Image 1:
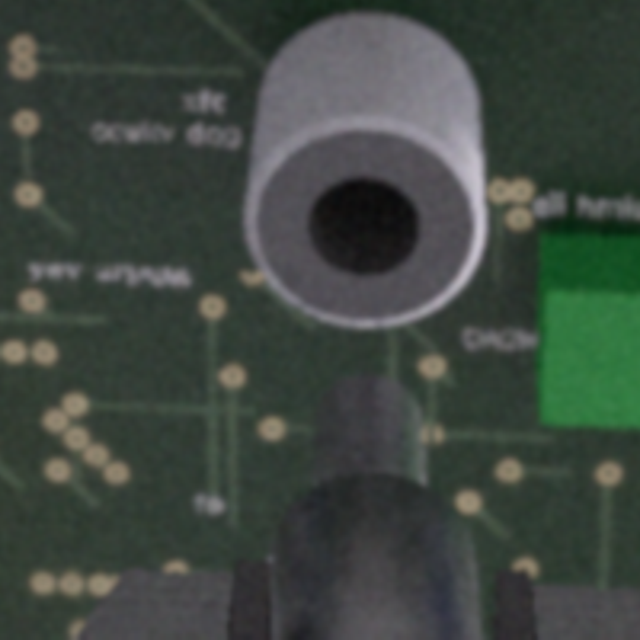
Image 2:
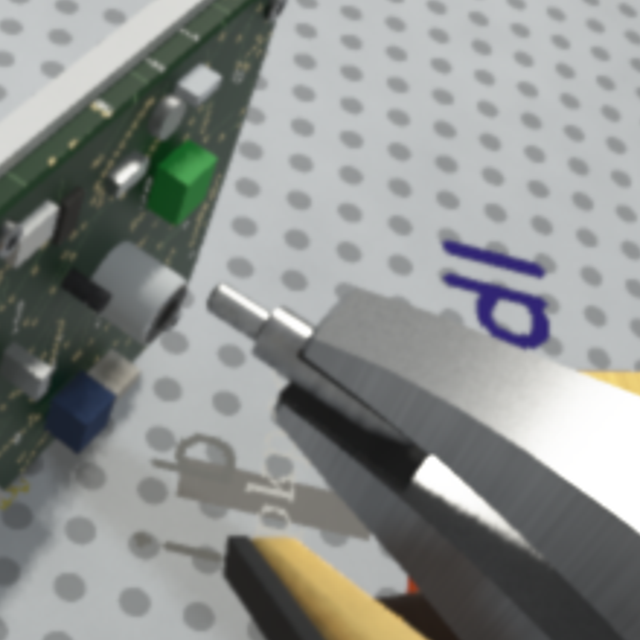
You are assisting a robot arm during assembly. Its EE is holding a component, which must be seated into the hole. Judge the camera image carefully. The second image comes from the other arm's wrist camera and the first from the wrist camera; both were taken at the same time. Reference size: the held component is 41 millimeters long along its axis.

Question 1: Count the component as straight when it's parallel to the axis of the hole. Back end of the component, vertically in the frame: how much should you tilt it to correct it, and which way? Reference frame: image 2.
2°, down

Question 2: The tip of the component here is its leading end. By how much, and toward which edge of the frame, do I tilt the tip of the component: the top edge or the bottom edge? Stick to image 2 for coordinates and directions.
2° toward the top edge

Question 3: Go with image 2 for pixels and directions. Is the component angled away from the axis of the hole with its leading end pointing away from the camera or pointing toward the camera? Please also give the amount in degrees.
1 degree away

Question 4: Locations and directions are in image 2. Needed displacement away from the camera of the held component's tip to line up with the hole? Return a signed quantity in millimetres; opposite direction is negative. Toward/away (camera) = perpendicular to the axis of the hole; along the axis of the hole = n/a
-5.3

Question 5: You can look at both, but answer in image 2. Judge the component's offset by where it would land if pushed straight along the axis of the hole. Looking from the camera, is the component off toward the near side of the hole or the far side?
Far side

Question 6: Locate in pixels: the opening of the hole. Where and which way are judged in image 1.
(364, 226)

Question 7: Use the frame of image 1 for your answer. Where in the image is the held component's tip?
(367, 409)

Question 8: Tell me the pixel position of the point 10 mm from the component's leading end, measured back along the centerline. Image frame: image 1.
(371, 542)

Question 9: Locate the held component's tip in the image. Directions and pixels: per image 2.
(212, 294)

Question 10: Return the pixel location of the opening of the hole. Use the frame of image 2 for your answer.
(166, 314)

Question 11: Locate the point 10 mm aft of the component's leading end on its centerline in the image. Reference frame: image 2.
(262, 327)

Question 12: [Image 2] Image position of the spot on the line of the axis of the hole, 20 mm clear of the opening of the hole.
(266, 385)

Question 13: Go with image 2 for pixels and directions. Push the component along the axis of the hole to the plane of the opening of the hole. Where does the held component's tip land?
(196, 283)

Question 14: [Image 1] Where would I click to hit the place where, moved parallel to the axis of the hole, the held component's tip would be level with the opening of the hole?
(368, 370)

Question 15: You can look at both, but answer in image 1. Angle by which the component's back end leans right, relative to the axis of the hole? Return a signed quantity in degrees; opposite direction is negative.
+2

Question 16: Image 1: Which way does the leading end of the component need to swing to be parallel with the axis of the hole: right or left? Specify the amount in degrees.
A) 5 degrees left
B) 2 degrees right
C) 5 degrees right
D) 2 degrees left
B
